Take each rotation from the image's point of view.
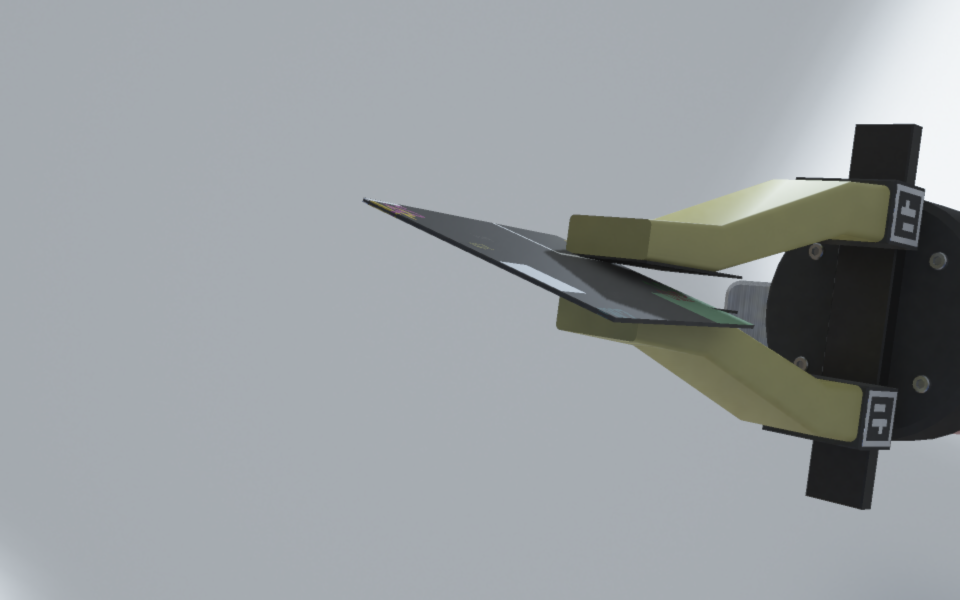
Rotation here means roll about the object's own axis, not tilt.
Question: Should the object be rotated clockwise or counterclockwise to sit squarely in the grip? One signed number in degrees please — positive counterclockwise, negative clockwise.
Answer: 17
